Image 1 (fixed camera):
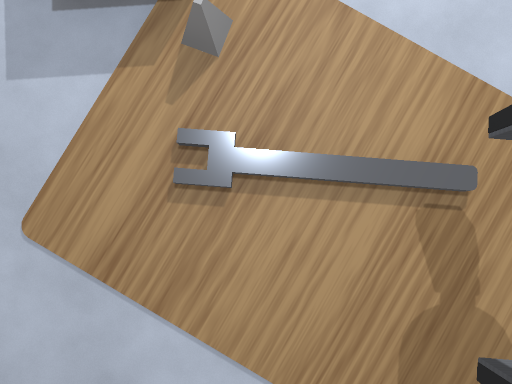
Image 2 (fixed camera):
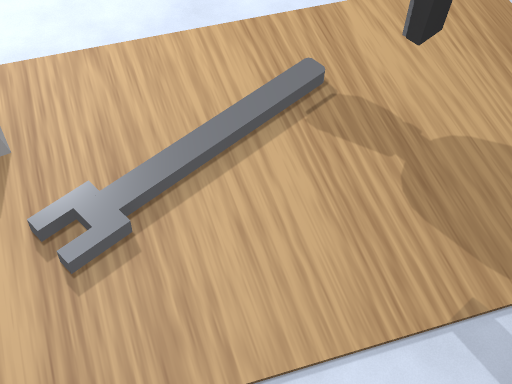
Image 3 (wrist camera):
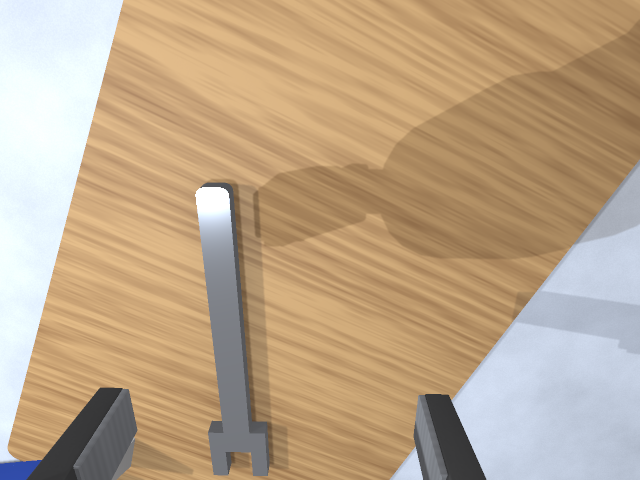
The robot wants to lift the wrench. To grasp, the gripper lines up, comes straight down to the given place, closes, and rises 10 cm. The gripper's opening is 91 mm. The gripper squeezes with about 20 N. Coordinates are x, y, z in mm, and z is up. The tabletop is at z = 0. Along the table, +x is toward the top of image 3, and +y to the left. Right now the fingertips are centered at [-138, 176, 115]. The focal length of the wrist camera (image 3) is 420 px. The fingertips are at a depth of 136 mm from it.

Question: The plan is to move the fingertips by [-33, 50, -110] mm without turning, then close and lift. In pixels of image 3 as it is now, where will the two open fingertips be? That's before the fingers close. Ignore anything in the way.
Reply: [139, 311] and [291, 314]

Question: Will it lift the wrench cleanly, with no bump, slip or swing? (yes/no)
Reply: yes

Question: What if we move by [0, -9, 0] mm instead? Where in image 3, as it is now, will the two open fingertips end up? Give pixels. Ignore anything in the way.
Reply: [162, 409] and [444, 415]

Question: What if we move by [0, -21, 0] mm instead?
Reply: [198, 411] and [481, 417]
